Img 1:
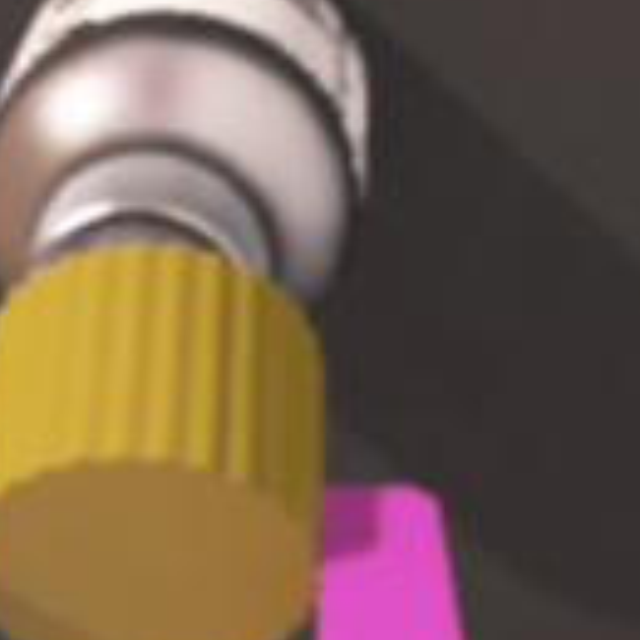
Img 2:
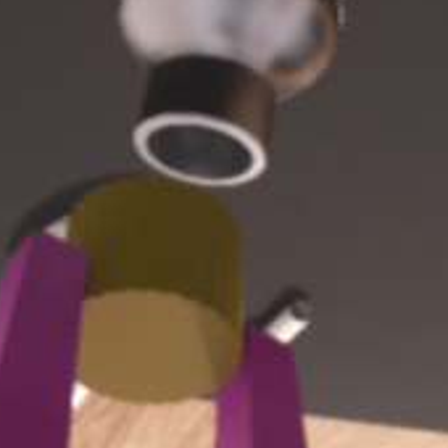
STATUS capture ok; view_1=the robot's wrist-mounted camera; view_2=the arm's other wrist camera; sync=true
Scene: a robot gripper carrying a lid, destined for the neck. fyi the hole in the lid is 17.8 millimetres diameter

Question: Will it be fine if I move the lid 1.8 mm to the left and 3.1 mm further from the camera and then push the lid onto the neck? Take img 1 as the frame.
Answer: No. Tilt the lid's rear end 6° to the left and 18° nearer to the camera, pivoting on its leading end. Then make that move, and push it straight on.
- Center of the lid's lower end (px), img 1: [153, 364]
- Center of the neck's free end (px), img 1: [137, 315]
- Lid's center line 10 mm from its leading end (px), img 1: [145, 480]
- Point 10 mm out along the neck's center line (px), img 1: [121, 380]
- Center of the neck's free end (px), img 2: [199, 152]
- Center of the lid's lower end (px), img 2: [153, 239]
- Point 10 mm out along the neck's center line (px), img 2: [185, 221]
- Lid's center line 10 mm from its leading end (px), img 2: [149, 301]
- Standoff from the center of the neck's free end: 12.6 mm
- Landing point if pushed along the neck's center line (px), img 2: [173, 152]
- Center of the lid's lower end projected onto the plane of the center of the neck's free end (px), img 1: [171, 283]

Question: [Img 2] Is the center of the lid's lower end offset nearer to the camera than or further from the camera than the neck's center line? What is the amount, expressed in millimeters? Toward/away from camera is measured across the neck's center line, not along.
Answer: 1.4 mm further

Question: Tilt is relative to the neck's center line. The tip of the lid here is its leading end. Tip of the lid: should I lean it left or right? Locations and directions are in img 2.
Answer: Right.

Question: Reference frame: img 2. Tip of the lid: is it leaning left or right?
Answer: Left.
